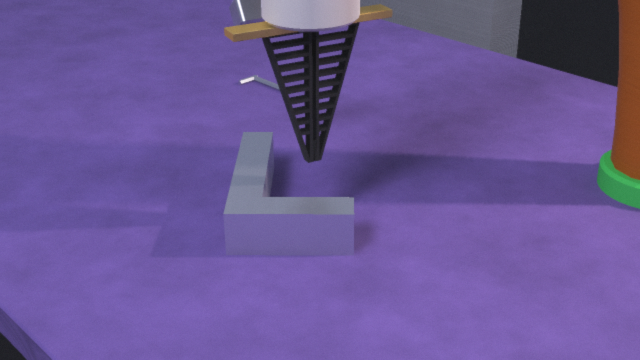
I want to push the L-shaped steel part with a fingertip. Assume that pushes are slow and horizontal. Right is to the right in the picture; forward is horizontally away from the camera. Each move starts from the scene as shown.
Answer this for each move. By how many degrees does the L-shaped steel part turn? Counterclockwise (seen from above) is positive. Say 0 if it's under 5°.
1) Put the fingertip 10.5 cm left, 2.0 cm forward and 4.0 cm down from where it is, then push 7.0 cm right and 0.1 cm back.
-22
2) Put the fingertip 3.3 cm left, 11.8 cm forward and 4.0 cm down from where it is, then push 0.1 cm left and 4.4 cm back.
0
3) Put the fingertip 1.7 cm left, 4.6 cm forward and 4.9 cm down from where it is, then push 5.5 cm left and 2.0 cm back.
34
